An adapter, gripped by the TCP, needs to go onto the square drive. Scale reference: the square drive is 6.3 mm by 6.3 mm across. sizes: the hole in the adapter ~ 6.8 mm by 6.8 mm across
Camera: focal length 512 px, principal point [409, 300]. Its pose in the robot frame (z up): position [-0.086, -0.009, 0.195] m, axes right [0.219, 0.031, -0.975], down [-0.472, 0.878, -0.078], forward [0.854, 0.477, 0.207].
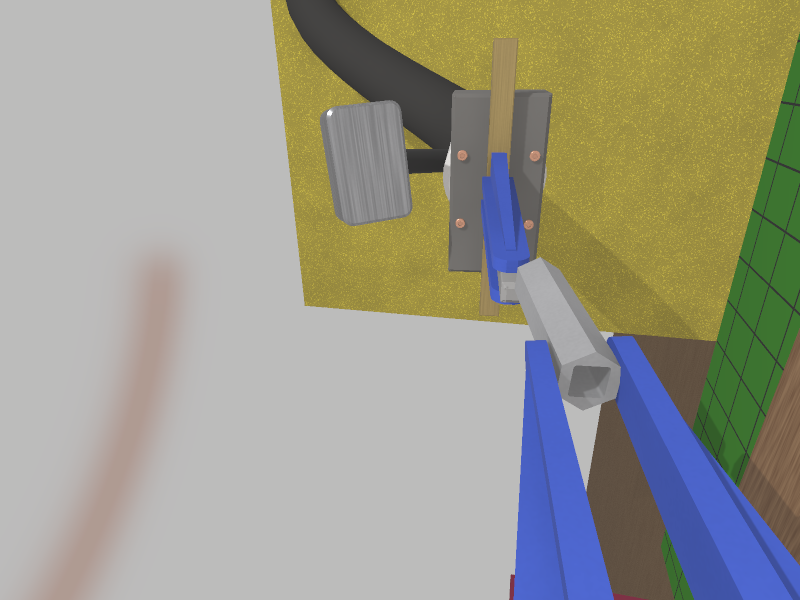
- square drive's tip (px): [512, 294]
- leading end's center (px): [536, 279]
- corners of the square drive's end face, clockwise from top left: [503, 285], [522, 286], [521, 303], [502, 302]
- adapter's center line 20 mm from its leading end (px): [553, 312]
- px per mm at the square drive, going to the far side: 3.2
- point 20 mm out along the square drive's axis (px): [517, 328]
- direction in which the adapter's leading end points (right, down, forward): [0.03, -0.42, 0.91]
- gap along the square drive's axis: 3 mm
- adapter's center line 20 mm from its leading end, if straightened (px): [545, 312]
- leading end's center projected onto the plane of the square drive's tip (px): [535, 274]

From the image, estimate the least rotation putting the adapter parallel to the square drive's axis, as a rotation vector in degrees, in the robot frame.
[0, 5, 0]

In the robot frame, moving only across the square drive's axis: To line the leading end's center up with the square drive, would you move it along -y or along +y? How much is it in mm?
6 mm +y

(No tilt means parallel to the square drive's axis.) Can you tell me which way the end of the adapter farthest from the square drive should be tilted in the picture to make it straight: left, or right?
Left

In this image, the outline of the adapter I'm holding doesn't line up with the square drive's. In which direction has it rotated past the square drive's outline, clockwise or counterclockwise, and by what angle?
Clockwise, 3.4°.

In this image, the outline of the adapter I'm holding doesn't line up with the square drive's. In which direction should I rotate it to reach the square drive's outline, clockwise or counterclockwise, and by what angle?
Counterclockwise, 3.4°.

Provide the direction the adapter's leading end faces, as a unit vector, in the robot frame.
[0.98, 0.06, 0.19]

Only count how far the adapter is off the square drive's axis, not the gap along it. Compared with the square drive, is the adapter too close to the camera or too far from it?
Too close

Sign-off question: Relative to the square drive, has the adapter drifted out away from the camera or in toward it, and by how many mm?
In toward the camera, 5 mm

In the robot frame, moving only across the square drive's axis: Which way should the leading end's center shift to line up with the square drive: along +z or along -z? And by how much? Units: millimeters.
6 mm +z
